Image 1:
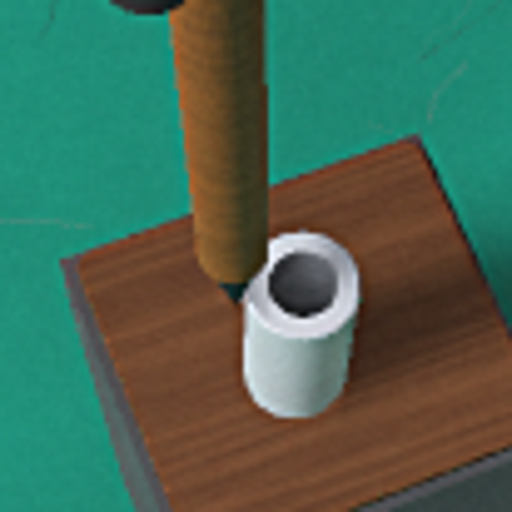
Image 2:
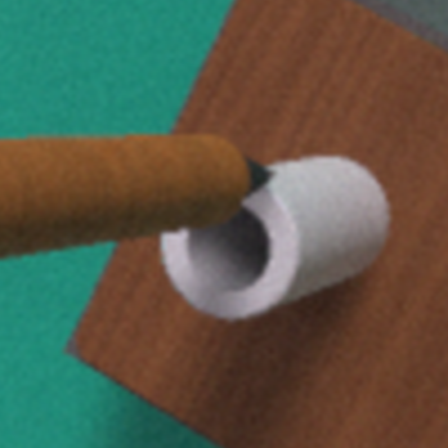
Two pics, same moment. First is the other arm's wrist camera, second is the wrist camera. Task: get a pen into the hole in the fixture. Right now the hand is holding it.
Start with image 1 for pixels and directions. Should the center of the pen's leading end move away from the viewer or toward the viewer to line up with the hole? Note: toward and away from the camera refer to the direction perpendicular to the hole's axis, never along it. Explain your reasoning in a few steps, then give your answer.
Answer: Image 1: leading end at [237, 302], hole at [303, 284]
Image 2: leading end at [271, 174], hole at [228, 247]
Let g be the gap along the axis, d the offset away from image 1's camera, and s the offset to the right in image 1
s ≈ -10.0 mm
In image 1 it looks -3.8 mm out along the axis: 0.36 g + 0.93 d + 0.04 s = -3.8
In image 2 it looks -7.5 mm out along the axis: 0.36 g - 0.33 d + 0.87 s = -7.5
Solving: g = 0.0 mm, d = -3.7 mm
So: away
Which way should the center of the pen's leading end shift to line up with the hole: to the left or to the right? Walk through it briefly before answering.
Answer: Leading end at [237, 302], hole at [303, 284]
Gap along the axis ≈ 0.2 mm
Pushed straight in, it lands at [237, 303]
Its miss has a component of 65.5 px to the left
Scale that way ≈ 6.54 px/mm
Offset = 65.5 / 6.54 = 10.0 mm
So: right
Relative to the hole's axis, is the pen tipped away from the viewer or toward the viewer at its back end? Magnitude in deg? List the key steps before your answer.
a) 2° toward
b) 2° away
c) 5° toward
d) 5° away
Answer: Leading end at [237, 302]
50 mm back along its center line: [228, 174]
If it were straight, that would be at [237, 165]
The difference has a component of 9.7 px toward the viewer
At about 7.15 px/mm, that's 9.7 / 7.15 = 1.4 mm
Its back end leans asin(1.4 / 50) = 2° that way, so its leading end points away from the viewer
So: a
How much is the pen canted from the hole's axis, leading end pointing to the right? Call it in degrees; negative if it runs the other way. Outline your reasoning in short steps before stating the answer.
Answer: Leading end at [237, 302]
50 mm back along its center line: [228, 174]
If it were straight, that would be at [237, 165]
The difference has a component of 8.3 px to the left
At about 7.89 px/mm, that's 8.3 / 7.89 = 1.1 mm
Its back end leans asin(1.1 / 50) = 1° that way, so its leading end points to the right
So: 1
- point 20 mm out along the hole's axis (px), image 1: [308, 234]
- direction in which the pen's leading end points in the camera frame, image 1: [-0.08, 0.32, 0.94]
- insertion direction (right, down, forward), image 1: [-0.11, 0.34, 0.93]
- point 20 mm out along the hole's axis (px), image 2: [166, 265]
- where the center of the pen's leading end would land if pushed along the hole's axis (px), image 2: [272, 174]
